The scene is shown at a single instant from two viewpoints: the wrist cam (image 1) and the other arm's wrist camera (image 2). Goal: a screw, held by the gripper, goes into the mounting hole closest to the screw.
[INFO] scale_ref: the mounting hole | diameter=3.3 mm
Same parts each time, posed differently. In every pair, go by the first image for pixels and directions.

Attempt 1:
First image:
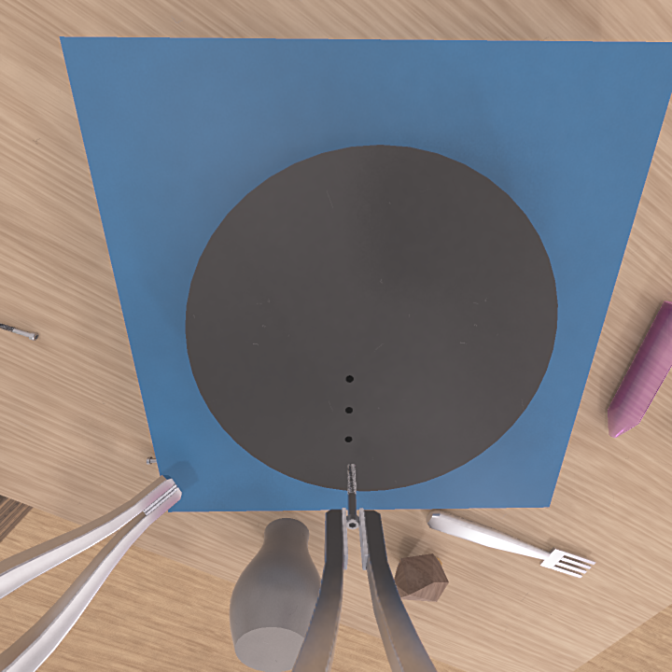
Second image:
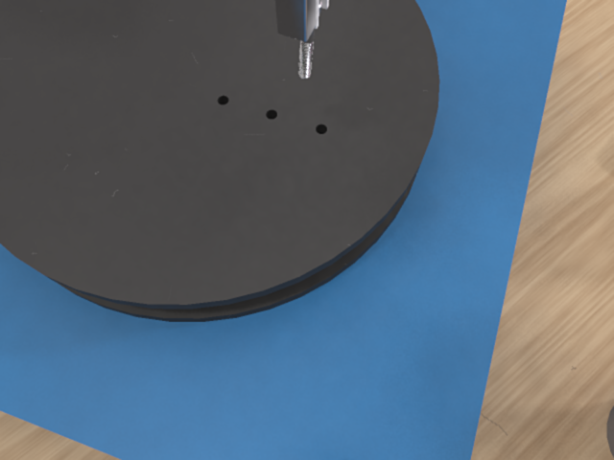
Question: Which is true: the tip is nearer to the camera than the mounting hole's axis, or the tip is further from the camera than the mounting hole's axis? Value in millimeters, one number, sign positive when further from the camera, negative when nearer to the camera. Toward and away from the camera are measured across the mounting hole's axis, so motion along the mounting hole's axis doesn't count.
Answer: -4.7
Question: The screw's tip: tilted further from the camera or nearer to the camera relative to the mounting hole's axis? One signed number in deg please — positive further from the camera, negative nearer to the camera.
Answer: -4

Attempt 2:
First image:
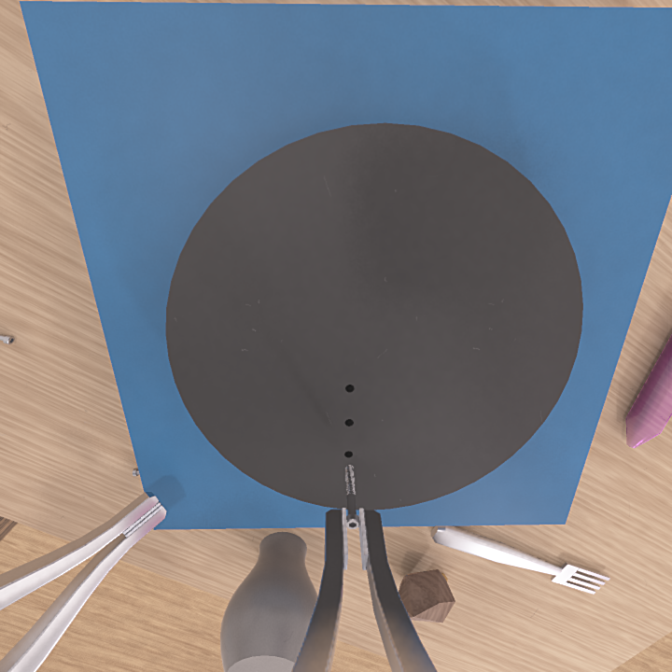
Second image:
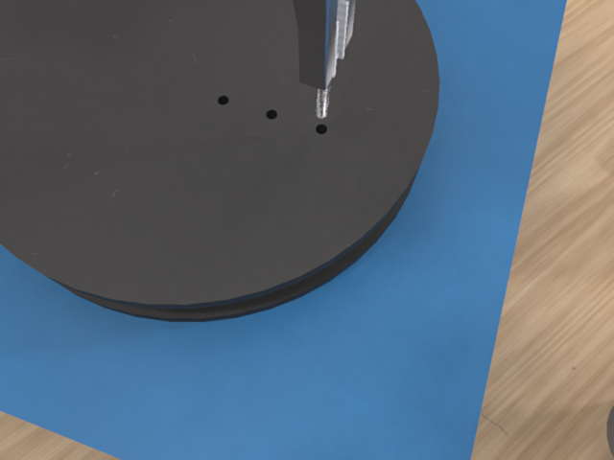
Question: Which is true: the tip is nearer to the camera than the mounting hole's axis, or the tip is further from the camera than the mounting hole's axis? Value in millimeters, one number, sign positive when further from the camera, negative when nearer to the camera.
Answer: -0.1
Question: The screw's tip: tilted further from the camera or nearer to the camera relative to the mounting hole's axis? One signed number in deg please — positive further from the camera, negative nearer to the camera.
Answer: -3
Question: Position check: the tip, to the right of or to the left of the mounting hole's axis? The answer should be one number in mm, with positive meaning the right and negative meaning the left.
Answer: -0.1
